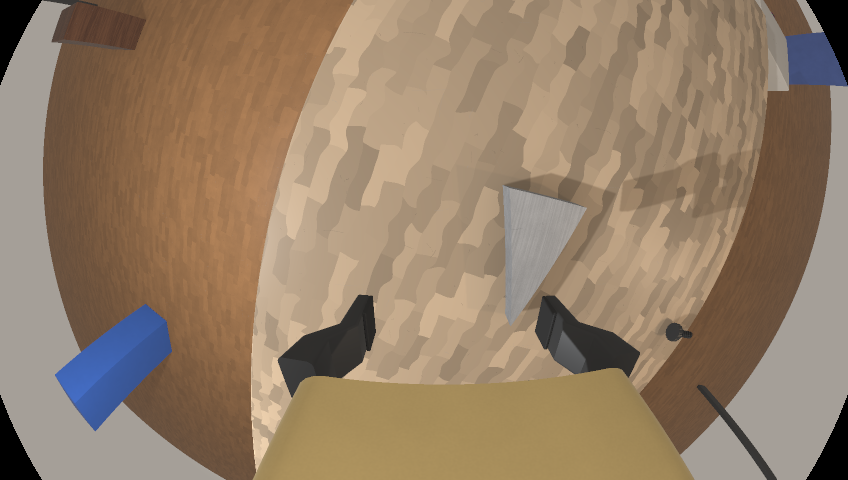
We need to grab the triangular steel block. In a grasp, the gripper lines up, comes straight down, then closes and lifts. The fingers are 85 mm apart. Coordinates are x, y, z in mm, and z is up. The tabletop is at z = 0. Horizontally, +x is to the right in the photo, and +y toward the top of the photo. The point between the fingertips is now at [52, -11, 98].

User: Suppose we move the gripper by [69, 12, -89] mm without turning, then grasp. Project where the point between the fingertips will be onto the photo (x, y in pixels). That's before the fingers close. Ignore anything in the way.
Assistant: [533, 241]

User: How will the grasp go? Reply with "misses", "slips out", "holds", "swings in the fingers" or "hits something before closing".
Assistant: holds

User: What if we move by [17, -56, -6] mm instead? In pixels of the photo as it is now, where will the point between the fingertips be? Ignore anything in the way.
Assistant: [479, 383]

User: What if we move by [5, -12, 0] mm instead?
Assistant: [466, 335]

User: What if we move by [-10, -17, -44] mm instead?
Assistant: [437, 301]

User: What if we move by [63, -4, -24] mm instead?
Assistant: [555, 297]
